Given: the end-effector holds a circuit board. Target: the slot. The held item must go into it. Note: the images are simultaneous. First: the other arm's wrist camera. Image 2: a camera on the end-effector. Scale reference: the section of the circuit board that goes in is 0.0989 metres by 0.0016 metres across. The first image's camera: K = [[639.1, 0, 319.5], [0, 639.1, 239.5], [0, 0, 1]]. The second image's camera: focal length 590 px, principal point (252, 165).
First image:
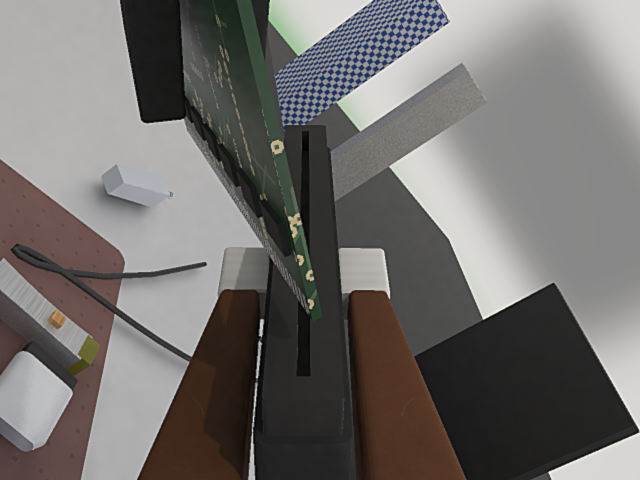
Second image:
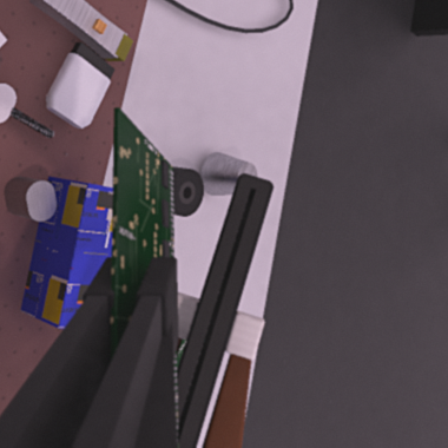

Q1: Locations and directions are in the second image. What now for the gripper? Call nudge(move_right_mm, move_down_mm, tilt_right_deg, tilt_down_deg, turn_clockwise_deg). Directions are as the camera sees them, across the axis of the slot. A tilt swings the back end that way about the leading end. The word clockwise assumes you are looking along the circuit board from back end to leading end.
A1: nudge(13.7, 6.0, 11, 3, 20)
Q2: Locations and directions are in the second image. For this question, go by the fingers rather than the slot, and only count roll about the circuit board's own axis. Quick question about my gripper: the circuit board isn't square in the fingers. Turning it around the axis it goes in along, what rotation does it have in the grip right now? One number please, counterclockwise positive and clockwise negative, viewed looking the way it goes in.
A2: 3°
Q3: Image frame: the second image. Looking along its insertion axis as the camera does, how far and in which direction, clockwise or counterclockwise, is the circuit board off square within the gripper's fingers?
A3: It's 3° counterclockwise off square in the fingers.
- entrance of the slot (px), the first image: (304, 214)
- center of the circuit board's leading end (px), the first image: (234, 196)
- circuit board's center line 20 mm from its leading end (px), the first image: (209, 106)
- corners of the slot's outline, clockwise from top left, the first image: (301, 133), (309, 133), (310, 366), (296, 366)
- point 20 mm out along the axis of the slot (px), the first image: (305, 124)
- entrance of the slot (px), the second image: (212, 321)
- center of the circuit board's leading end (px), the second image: (173, 302)
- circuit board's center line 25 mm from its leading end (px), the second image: (151, 295)
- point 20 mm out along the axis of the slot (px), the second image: (211, 320)
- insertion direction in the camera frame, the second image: [-0.05, 0.26, 0.96]
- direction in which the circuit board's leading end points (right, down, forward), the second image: [0.15, 0.31, 0.94]
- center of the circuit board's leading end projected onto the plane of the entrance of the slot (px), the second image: (174, 303)
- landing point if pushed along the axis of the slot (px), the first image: (235, 210)
